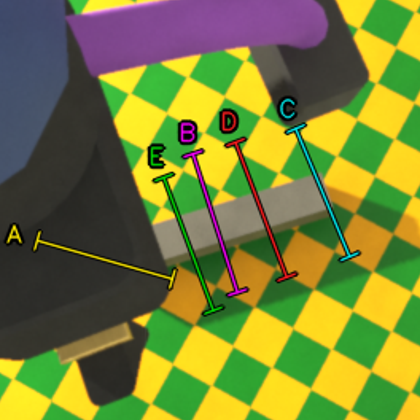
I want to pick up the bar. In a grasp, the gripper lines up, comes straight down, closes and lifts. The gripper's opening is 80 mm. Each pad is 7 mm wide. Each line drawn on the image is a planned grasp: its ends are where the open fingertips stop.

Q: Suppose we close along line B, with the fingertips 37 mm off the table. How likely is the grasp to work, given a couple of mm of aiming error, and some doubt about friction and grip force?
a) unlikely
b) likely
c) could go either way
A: a
